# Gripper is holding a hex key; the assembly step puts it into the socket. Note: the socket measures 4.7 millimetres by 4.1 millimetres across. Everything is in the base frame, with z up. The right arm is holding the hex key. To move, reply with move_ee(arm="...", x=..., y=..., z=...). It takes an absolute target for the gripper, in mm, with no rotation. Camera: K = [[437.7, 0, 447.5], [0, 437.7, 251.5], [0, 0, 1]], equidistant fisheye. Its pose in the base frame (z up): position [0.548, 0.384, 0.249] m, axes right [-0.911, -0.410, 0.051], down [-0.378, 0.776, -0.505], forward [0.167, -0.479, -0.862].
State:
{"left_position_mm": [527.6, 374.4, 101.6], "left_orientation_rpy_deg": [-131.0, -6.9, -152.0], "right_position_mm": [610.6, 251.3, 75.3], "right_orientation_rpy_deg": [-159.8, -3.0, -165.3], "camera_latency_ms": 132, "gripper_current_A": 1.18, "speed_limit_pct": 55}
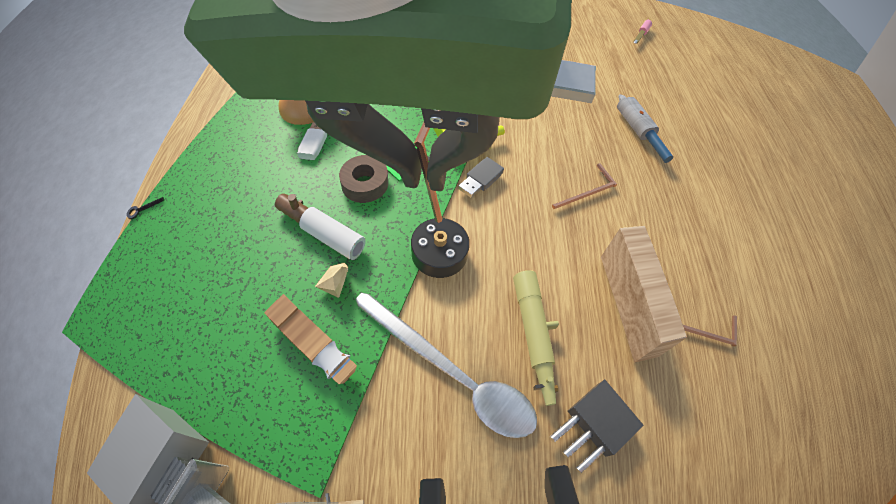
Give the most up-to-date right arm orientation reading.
[-159.8, -3.0, -165.3]
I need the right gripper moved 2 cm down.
move_ee(arm="right", x=610.6, y=251.3, z=55.3)
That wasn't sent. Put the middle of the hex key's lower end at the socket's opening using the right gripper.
move_ee(arm="right", x=610.3, y=248.1, z=53.9)
